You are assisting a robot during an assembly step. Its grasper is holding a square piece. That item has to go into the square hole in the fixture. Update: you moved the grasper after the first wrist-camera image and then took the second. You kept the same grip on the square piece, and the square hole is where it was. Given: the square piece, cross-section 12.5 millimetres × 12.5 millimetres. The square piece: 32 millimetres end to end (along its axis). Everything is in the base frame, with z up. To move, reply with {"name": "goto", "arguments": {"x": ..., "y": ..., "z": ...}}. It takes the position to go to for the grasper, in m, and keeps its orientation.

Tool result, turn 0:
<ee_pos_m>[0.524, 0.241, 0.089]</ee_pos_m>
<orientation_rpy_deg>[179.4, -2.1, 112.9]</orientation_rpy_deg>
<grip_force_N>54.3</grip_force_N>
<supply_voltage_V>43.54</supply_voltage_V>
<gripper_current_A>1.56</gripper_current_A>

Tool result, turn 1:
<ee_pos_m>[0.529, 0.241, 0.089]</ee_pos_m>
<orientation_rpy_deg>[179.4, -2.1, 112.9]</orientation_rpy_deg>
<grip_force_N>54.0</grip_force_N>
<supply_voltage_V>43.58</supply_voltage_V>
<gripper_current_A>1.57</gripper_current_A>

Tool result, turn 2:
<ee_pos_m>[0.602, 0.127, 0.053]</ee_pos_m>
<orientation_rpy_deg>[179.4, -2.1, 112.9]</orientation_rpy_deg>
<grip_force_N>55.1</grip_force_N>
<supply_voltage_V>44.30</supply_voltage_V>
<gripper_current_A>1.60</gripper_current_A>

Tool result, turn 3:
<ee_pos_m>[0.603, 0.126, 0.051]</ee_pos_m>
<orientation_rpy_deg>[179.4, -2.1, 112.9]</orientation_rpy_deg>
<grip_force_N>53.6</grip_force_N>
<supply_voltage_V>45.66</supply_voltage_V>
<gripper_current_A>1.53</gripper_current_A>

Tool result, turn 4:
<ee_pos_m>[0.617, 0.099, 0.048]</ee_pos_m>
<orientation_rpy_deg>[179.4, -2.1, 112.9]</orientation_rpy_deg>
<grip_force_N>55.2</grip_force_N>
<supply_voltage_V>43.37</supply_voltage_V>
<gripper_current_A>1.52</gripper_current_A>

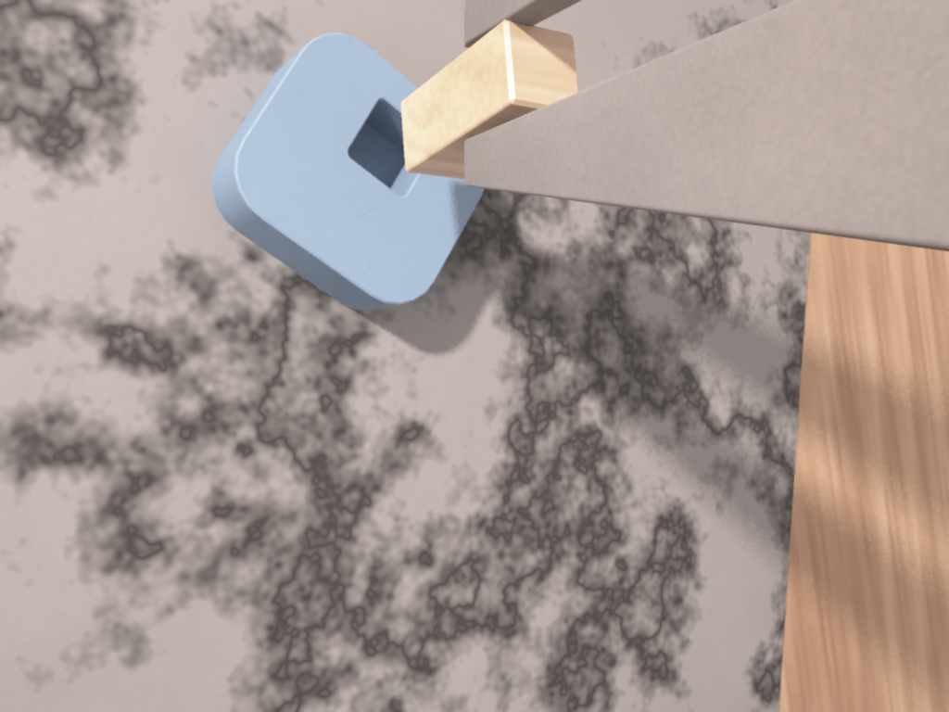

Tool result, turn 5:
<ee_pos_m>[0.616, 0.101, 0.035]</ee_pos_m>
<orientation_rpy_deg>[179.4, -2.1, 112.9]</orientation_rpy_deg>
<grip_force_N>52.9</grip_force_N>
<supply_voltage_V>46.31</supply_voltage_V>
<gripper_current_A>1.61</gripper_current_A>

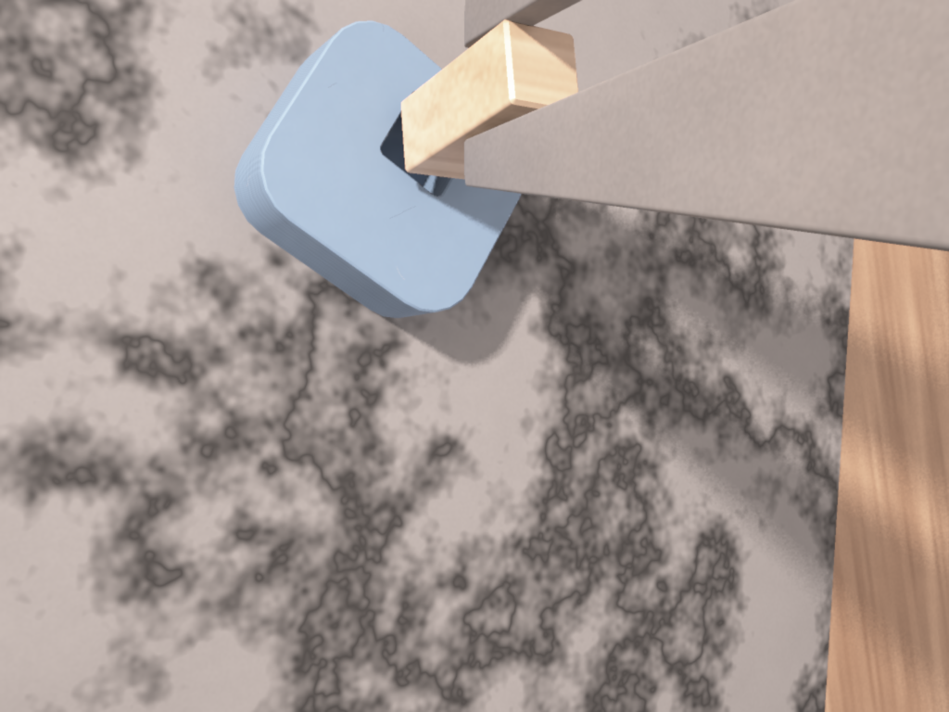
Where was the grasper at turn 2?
[0.602, 0.127, 0.053]
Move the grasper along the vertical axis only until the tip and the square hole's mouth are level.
{"name": "goto", "arguments": {"x": 0.616, "y": 0.101, "z": 0.033}}
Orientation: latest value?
[179.4, -2.1, 112.9]
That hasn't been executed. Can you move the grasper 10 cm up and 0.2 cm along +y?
{"name": "goto", "arguments": {"x": 0.616, "y": 0.103, "z": 0.135}}
